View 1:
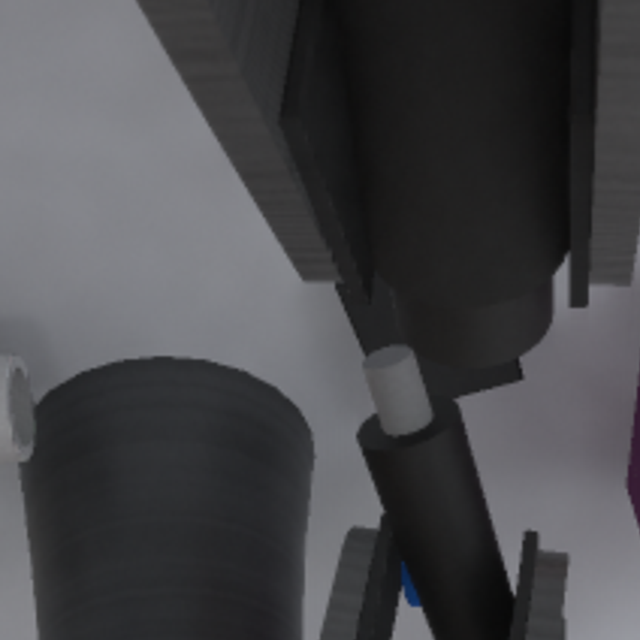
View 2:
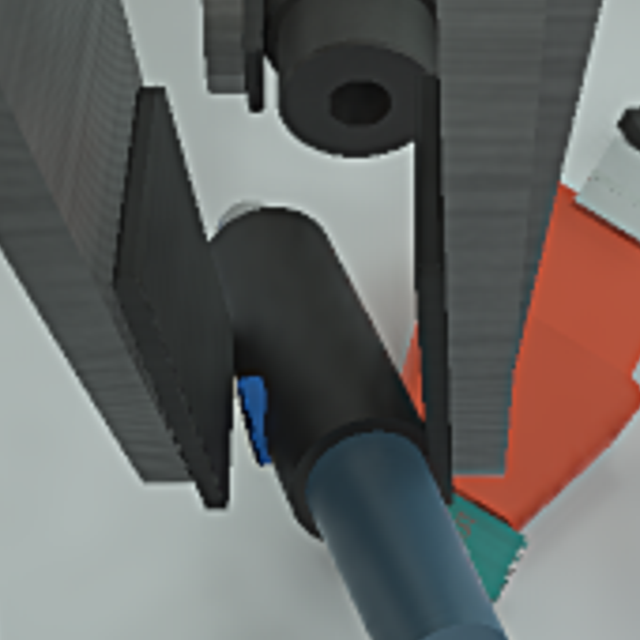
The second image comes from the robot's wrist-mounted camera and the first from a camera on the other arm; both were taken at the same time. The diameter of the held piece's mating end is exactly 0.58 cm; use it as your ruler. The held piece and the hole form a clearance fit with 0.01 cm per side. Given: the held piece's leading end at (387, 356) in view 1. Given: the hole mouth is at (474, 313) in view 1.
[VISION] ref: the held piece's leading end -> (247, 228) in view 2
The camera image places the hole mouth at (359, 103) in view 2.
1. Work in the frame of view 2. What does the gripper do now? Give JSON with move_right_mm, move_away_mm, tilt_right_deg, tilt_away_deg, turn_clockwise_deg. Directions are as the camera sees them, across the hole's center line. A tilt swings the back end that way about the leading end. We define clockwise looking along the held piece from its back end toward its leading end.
{"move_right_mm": 10.3, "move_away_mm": -4.7, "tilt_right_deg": -13, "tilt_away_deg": 21, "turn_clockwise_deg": 0}
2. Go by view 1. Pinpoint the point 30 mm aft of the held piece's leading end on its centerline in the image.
(460, 580)
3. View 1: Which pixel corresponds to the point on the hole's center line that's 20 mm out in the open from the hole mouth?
(484, 444)
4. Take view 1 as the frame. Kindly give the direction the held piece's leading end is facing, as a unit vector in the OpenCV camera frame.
[-0.21, -0.86, -0.46]
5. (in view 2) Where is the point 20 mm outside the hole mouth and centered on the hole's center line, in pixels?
(366, 266)
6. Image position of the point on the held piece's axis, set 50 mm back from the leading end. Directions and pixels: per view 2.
(411, 579)
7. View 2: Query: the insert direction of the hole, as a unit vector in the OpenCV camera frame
[-0.08, -0.90, 0.44]
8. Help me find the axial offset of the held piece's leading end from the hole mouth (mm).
11.2 mm
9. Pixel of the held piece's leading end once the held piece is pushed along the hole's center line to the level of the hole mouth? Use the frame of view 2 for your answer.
(249, 141)
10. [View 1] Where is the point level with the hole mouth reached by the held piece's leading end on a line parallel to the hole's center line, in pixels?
(375, 279)
